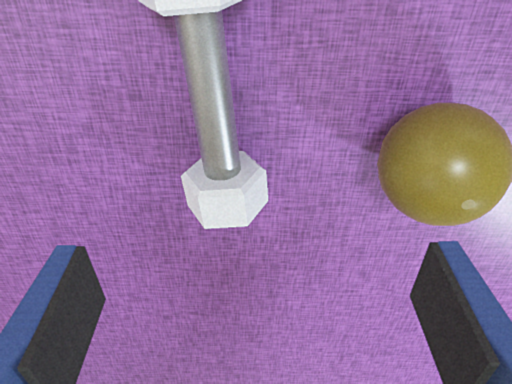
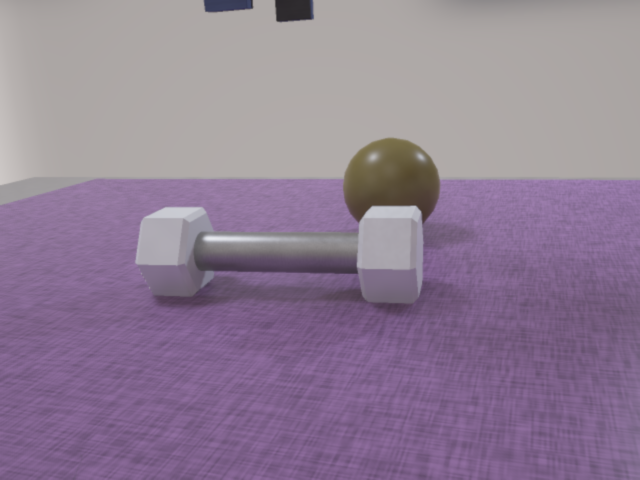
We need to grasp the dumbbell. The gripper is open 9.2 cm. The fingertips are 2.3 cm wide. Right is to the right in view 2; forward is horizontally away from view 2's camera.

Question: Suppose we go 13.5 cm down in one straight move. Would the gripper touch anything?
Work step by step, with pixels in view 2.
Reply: Path of the gripper's tip: (266, 16) to (283, 242)
Height above the table: 15.8 cm to 2.3 cm
Nothing is in the way.
Answer: No.
